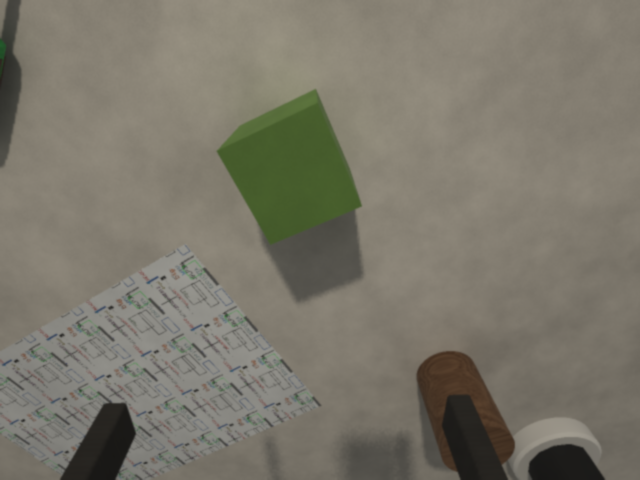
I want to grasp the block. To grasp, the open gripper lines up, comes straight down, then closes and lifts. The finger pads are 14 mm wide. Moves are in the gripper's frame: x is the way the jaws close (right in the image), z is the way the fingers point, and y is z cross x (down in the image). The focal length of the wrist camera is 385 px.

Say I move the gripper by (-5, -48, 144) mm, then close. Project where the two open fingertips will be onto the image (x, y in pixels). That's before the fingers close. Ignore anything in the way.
(202, 170) and (376, 167)

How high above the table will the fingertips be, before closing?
31 mm

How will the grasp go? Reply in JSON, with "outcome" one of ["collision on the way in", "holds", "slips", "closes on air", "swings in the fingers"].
{"outcome": "holds"}

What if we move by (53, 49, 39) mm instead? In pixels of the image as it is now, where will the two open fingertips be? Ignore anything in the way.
(292, 417) and (511, 412)

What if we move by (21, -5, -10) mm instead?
(180, 431) and (518, 423)

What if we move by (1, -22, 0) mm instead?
(120, 371) and (456, 364)

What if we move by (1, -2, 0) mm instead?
(133, 415) and (446, 407)

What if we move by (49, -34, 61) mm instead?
(278, 248) and (517, 244)
